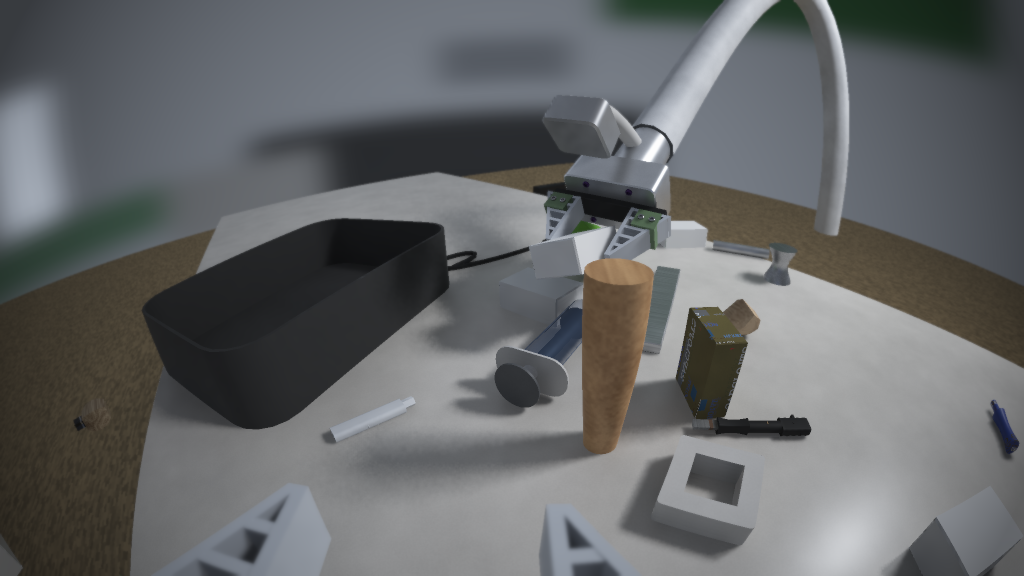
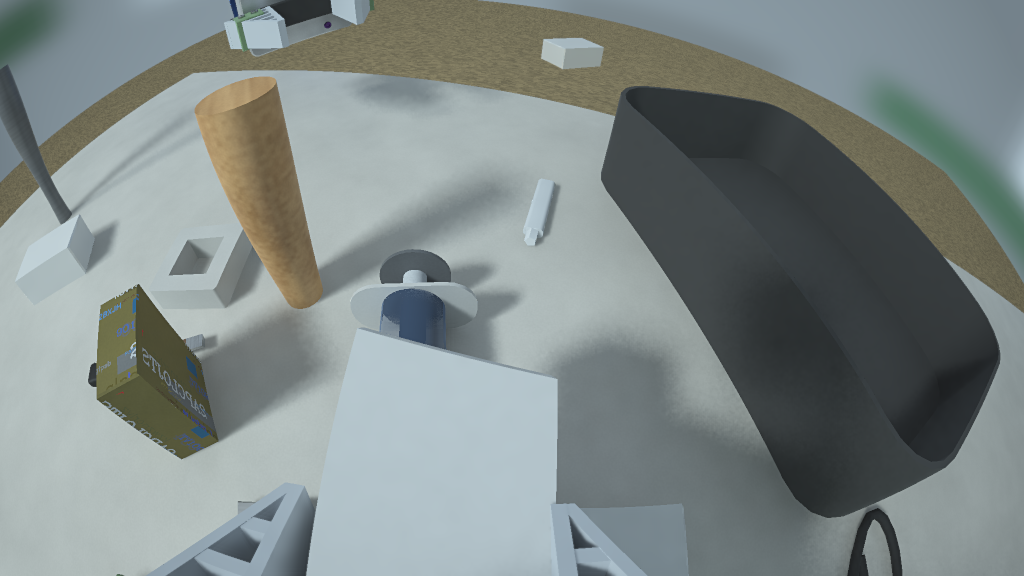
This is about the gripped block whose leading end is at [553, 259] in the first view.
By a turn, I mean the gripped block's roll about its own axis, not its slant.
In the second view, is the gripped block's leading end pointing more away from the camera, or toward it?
Away
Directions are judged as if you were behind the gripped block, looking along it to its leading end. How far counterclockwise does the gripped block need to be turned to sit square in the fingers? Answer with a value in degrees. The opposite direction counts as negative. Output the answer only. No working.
22.5
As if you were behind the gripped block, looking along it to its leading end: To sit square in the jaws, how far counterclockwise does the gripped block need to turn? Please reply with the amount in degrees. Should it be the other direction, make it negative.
22.5
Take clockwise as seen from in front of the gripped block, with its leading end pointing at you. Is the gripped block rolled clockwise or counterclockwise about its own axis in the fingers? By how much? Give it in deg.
Counterclockwise, 22.5 deg
